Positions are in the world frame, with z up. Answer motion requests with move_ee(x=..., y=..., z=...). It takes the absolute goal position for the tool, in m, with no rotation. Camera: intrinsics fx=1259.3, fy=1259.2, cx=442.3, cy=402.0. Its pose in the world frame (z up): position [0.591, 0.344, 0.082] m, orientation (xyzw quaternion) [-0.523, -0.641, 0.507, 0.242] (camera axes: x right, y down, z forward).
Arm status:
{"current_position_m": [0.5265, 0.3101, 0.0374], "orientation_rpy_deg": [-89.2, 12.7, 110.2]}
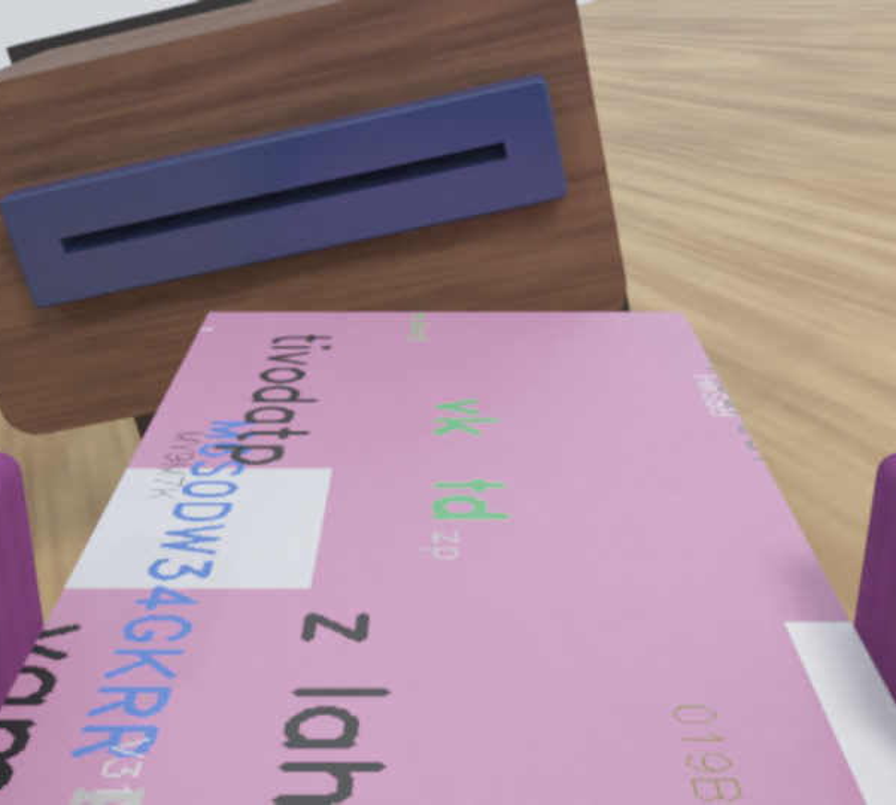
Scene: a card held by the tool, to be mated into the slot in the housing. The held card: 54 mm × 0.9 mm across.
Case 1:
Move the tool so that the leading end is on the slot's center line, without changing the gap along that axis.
move_ee(x=0.5319, y=0.2935, z=0.0524)
